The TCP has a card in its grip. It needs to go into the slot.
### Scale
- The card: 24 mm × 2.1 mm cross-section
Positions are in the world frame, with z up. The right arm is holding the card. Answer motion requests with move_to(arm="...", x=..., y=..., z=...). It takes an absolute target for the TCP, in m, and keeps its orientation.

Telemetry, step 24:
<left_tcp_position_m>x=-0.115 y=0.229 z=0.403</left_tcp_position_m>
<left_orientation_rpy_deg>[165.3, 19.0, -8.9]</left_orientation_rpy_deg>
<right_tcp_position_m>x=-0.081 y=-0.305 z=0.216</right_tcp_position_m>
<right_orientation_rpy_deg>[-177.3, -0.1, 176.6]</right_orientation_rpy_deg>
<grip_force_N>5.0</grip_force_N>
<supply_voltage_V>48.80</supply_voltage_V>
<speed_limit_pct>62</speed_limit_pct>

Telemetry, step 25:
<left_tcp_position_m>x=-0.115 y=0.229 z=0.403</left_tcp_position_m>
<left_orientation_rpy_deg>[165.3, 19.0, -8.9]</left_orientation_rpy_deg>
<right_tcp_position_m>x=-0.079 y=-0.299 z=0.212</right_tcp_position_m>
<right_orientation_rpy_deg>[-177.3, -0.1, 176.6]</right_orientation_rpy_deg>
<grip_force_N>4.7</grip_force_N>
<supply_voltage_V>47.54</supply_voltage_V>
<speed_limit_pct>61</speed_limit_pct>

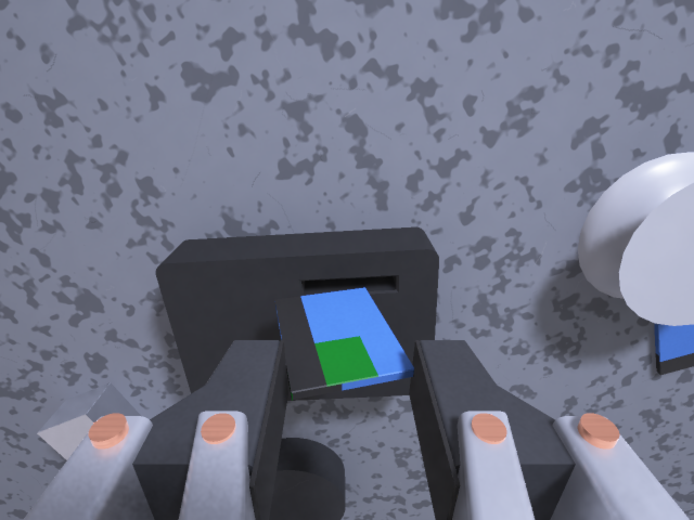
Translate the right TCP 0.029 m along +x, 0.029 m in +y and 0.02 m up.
move_to(arm="right", x=-0.050, y=-0.270, z=0.232)

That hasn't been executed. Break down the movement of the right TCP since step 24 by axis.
x=0.002 y=0.006 z=-0.004

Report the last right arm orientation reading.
[-177.3, -0.1, 176.6]
